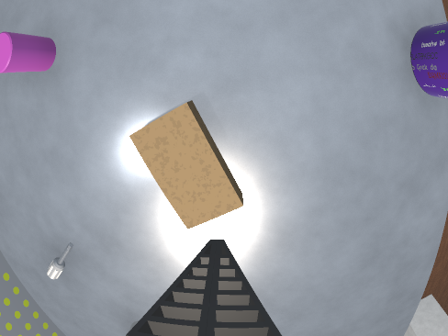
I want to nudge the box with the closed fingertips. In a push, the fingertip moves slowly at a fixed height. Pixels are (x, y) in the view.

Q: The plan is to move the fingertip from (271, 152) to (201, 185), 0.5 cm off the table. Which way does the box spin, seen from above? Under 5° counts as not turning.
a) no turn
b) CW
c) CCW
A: b
